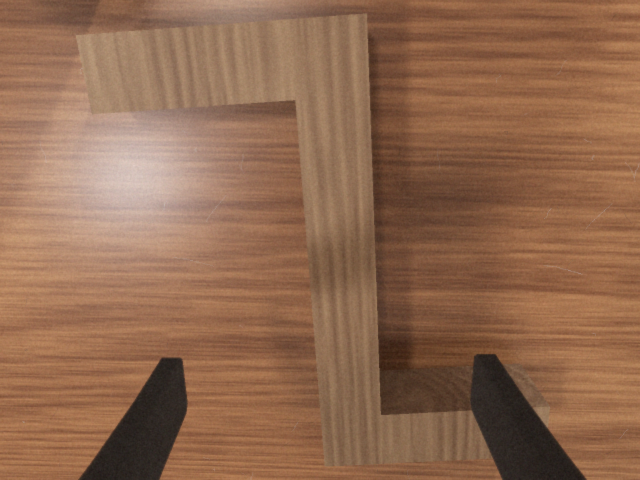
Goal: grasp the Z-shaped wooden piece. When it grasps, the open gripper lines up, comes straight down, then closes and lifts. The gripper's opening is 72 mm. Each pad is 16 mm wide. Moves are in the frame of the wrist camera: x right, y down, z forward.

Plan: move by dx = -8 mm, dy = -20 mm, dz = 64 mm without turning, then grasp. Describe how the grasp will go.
It's held firmly, and lifts cleanly.

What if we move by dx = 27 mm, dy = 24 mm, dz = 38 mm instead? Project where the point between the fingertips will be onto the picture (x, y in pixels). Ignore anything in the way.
(408, 421)

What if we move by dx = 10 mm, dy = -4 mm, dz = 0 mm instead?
(366, 364)

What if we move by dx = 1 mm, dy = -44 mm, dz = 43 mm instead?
(329, 212)

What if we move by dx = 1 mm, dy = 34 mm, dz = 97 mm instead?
(326, 393)
